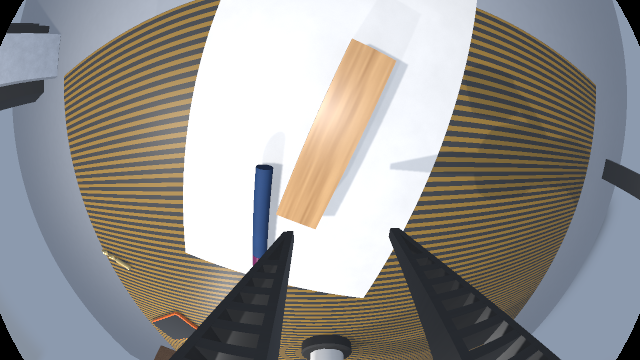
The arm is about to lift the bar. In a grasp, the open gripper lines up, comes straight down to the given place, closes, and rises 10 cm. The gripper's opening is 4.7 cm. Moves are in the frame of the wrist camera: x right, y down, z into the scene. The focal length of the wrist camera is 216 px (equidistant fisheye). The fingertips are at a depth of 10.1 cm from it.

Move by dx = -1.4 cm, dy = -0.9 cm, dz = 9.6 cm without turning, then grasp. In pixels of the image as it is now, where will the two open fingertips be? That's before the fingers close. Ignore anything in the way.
(291, 199) and (342, 198)

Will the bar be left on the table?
Yes

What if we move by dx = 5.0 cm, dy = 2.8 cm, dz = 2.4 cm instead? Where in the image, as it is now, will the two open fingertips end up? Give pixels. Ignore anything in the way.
(378, 266) and (442, 258)

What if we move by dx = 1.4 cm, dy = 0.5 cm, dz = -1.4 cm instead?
(322, 256) and (425, 248)

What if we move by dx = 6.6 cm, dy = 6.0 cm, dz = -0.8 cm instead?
(413, 331) and (476, 313)

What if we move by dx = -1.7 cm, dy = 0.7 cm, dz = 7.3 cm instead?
(284, 220) and (341, 219)

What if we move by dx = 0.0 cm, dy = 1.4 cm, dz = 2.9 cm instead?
(299, 245) and (374, 243)

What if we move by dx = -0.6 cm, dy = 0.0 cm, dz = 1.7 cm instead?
(286, 227) and (369, 226)

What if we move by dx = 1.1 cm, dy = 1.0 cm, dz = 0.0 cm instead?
(317, 254) and (408, 249)

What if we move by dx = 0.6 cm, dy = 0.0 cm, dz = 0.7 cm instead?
(307, 232) and (396, 229)
